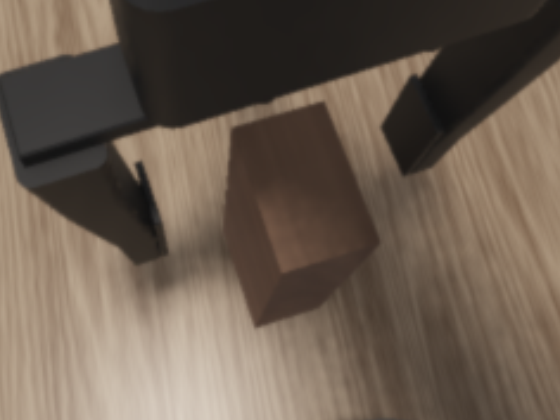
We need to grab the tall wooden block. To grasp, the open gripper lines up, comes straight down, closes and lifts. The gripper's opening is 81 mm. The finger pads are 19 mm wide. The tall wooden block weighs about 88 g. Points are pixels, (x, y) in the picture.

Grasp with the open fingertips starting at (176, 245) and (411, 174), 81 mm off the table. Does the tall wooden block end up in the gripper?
Yes
